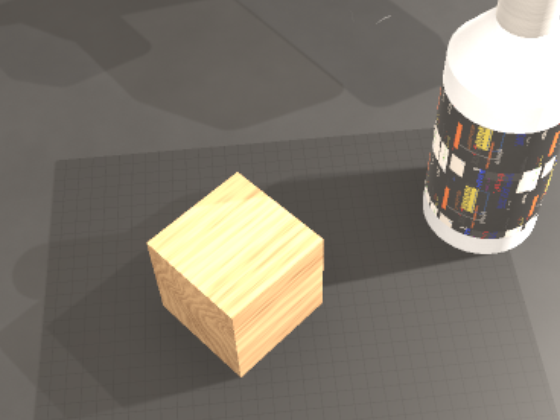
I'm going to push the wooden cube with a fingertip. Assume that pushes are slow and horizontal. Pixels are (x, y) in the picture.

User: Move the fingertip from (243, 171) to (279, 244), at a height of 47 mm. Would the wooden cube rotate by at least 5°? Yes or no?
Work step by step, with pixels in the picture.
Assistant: In the picture, it goes mostly down.
The center of mass is at (239, 274). Projected to the push's height, it's at (237, 256).
The push's line passes right of the center of mass.
Pushing down, right of the center of mass, turns it clockwise.
Answer: Yes
